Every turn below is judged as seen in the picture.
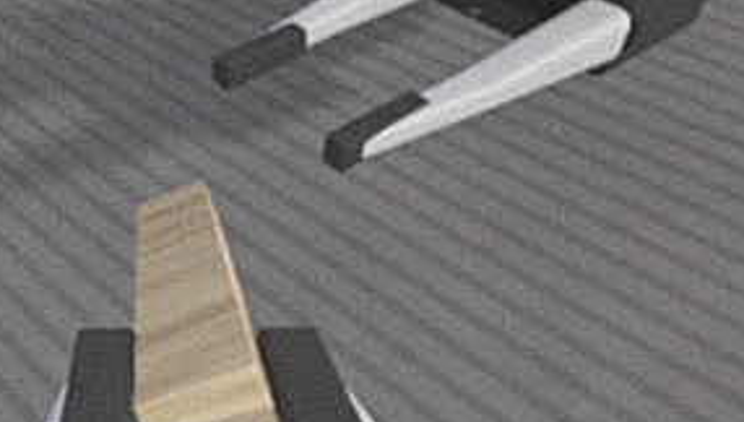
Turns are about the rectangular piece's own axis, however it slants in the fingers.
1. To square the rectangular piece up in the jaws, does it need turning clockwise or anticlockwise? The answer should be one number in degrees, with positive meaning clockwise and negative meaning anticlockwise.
22.2
